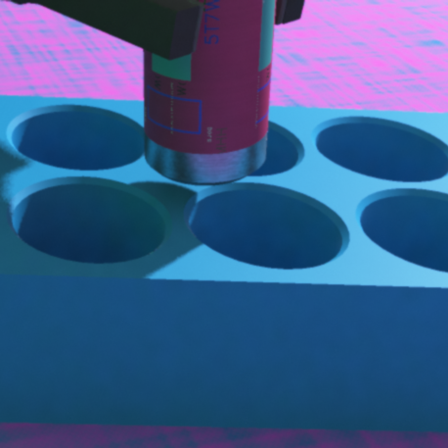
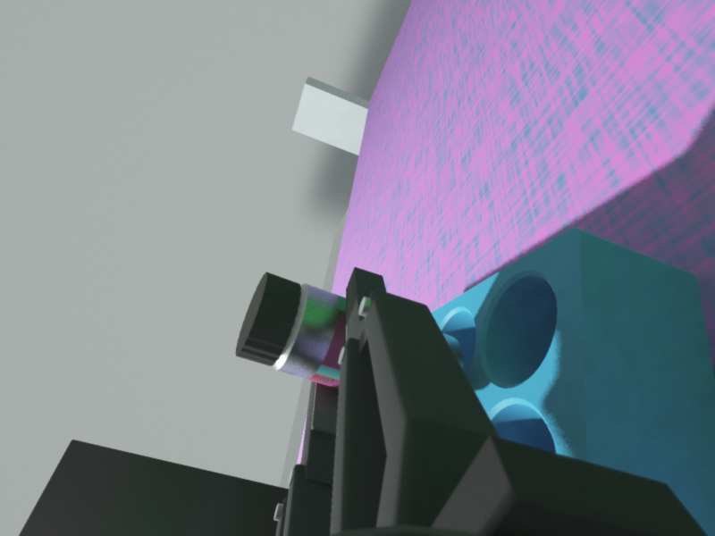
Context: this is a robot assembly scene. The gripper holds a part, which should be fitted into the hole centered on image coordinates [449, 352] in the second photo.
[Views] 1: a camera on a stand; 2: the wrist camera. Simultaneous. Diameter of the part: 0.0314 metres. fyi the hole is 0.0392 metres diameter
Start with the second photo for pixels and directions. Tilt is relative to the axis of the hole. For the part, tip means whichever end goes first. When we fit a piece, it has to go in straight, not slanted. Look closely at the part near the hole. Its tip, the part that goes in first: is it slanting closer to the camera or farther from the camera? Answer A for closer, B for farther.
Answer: B

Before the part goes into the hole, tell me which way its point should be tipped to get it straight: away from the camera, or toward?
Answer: Toward

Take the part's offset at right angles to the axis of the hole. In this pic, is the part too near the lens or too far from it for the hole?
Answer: Too near

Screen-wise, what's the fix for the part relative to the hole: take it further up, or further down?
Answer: Take it further up on the screen.

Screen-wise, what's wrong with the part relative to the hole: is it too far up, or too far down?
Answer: It's too far down on the screen.

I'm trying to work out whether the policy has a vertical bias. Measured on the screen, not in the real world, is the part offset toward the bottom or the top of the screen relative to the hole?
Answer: Bottom
